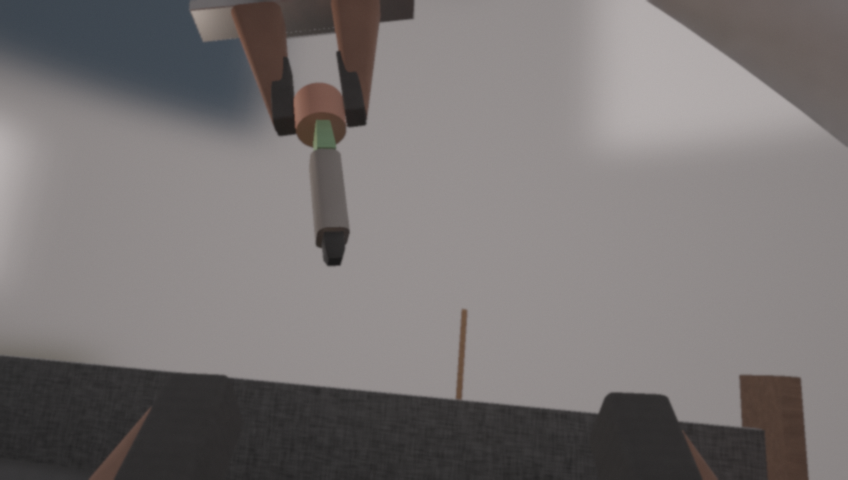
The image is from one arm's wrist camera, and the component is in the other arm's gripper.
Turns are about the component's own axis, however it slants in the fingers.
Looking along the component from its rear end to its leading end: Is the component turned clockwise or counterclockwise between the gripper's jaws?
Counterclockwise
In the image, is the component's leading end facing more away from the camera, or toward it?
Toward
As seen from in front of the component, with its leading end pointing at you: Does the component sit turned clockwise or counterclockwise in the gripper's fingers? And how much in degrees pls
Clockwise, 13°
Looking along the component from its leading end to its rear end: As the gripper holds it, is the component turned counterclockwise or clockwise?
Clockwise
